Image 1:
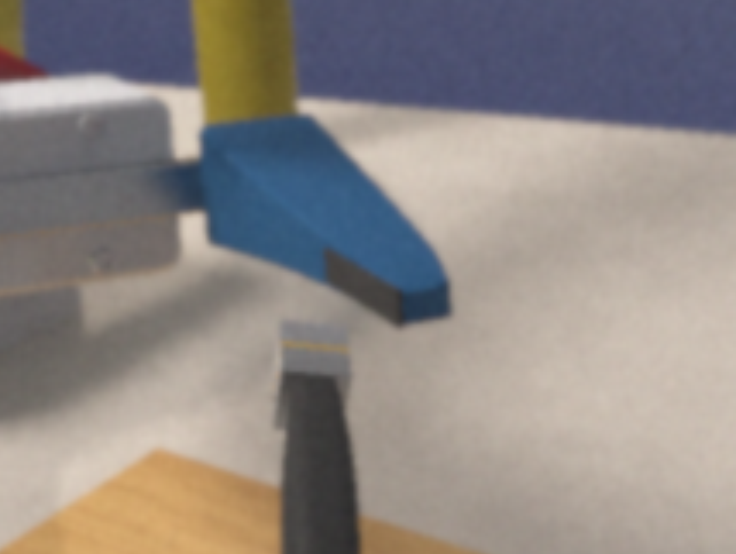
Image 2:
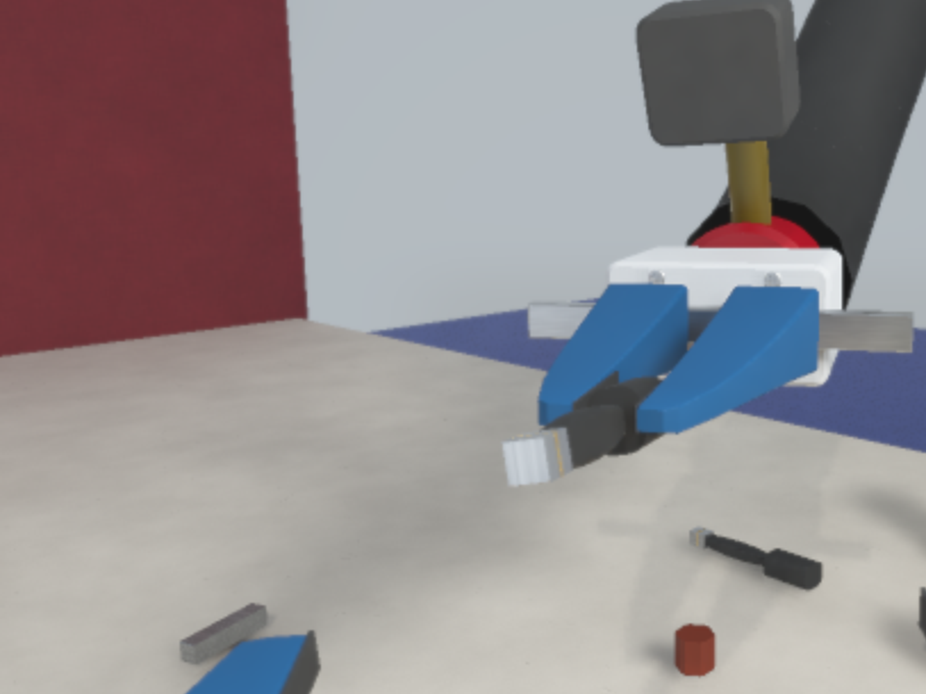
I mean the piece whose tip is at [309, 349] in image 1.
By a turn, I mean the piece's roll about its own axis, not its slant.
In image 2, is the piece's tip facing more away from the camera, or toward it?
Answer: Toward

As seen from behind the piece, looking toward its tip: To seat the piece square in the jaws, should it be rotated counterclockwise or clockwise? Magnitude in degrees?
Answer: Counterclockwise, 11 degrees

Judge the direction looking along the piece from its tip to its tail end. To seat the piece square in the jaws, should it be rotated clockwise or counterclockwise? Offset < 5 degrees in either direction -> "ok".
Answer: Clockwise

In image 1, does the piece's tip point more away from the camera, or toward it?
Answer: Away
